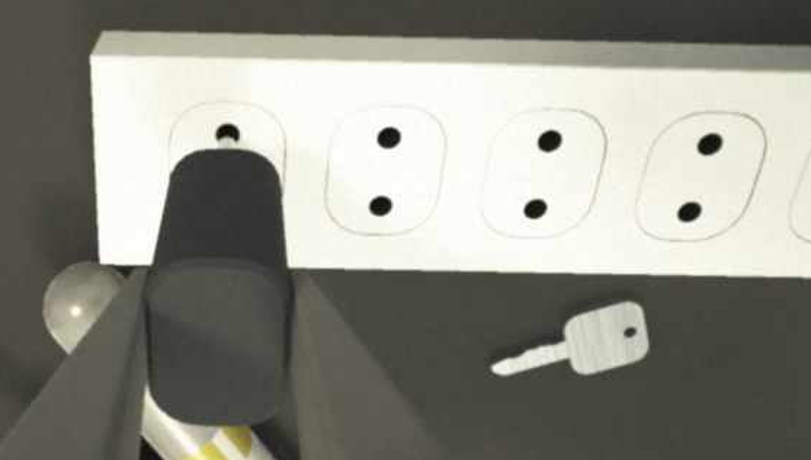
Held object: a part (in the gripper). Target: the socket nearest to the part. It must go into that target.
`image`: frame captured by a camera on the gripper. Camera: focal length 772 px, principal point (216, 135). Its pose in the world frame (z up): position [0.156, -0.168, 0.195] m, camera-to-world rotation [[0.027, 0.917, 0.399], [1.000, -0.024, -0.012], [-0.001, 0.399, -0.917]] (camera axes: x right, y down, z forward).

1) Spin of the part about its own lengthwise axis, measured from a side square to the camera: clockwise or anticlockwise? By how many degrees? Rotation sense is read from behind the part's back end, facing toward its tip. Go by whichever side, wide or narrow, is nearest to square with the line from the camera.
anticlockwise, 3 deg

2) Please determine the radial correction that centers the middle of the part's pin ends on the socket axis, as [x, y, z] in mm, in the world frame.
[0.0, 0.0, 0.0]

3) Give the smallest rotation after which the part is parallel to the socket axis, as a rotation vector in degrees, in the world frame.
[-2, 0, 0]

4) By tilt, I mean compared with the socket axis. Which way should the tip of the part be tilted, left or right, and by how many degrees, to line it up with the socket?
Left, 2 degrees

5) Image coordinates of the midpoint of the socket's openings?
(226, 169)

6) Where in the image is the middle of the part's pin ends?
(227, 180)

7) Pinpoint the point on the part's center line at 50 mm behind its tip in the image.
(220, 303)

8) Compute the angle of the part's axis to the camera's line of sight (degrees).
27 deg

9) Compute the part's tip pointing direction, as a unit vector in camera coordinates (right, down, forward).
[0.04, -0.40, 0.92]

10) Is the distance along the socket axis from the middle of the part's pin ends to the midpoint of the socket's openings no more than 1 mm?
no

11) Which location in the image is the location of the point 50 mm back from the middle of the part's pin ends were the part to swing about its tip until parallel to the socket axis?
(230, 304)

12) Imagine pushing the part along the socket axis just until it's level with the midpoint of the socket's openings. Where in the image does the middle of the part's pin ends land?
(226, 169)
